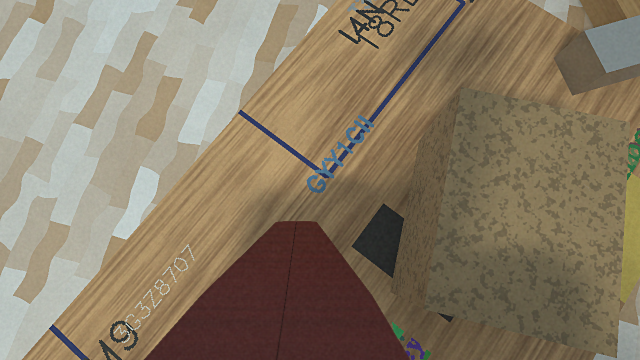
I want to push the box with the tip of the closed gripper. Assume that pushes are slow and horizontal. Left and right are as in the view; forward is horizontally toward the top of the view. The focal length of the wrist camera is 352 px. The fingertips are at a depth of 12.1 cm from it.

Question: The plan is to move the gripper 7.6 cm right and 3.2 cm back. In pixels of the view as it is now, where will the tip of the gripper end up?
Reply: (532, 324)

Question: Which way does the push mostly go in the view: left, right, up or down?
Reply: right

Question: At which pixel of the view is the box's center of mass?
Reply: (491, 220)

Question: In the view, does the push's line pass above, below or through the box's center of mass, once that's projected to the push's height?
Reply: Below it

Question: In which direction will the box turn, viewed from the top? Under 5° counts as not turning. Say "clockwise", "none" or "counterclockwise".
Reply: counterclockwise

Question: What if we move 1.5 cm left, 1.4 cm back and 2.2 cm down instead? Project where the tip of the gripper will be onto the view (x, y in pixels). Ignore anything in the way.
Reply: (262, 266)

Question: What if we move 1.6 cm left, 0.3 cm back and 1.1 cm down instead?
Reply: (256, 236)

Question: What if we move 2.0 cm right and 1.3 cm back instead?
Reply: (356, 264)

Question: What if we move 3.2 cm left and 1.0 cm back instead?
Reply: (201, 255)
